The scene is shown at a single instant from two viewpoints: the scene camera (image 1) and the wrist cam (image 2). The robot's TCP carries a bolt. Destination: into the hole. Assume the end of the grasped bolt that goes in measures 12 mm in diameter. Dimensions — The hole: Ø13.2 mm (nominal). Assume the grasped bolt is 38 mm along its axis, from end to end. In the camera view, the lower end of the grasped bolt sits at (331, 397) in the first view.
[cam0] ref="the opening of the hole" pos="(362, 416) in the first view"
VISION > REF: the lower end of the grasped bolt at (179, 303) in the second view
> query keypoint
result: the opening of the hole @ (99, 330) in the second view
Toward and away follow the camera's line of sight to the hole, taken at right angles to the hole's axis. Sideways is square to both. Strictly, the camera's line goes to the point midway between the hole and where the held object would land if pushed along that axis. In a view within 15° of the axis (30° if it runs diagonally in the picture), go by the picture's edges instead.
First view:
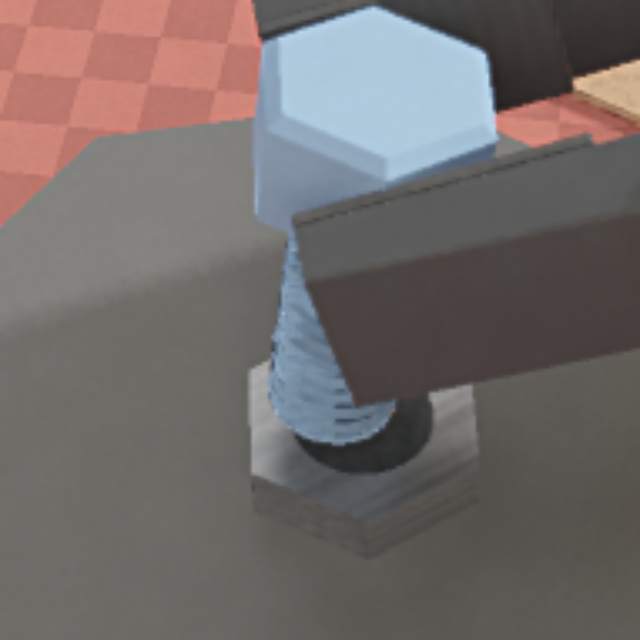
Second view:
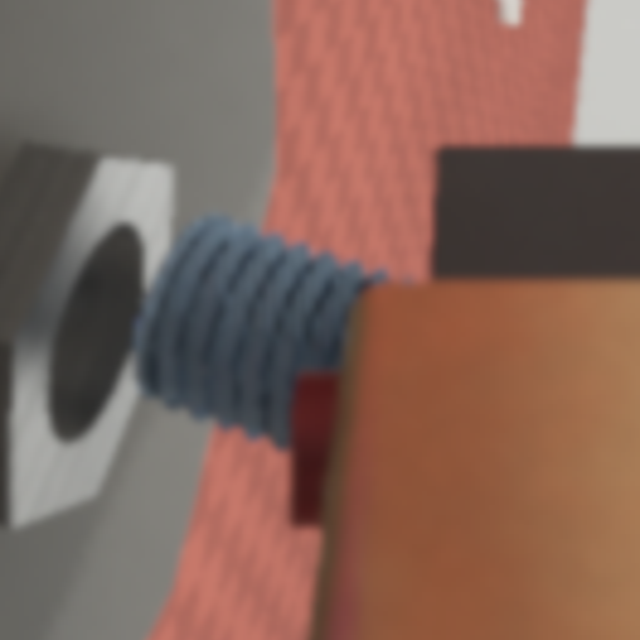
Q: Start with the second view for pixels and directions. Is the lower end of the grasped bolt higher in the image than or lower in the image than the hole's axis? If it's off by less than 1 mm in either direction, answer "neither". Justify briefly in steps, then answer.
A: Leading end at (179, 303), hole at (99, 330)
Gap along the axis ≈ 4.1 mm
Pushed straight in, it lands at (121, 290)
Its miss has a component of 43.0 px up in the image
Scale that way ≈ 17.15 px/mm
Offset = 43.0 / 17.15 = 2.5 mm
Final answer: higher

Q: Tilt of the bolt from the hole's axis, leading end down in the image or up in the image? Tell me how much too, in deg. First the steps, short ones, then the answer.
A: Leading end at (179, 303)
10 mm back along its center line: (316, 352)
If it were straight, that would be at (324, 333)
The difference has a component of 19.9 px down in the image
At about 17.49 px/mm, that's 19.9 / 17.49 = 1.1 mm
Its back end leans asin(1.1 / 10) = 6° that way, so its leading end points up in the image
Final answer: up, 6°

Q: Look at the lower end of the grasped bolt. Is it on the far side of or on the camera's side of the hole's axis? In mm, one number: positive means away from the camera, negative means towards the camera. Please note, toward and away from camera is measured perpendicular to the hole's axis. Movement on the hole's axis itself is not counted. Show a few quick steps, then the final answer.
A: The second view: leading end at (179, 303), hole at (99, 330)
The first view: leading end at (331, 397), hole at (362, 416)
Let g be the gap along the axis, d the offset away from the second view's camera, and s the offset downward in the second view
s ≈ -2.5 mm
In the second view it looks 4.5 mm out along the axis: 0.93 g + 0.38 d = 4.5
In the first view it looks -2.9 mm across the axis (right is positive): -0.83 d + 0.55 s = -2.9
Solving: g = 4.1 mm, d = 1.8 mm
Final answer: 1.8
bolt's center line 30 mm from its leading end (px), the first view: (368, 154)
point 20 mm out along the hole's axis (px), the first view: (363, 272)
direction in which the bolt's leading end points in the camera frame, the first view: [-0.12, 0.75, 0.65]
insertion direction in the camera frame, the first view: [-0.01, 0.71, 0.70]
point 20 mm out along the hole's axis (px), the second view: (399, 395)
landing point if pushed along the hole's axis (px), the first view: (331, 426)
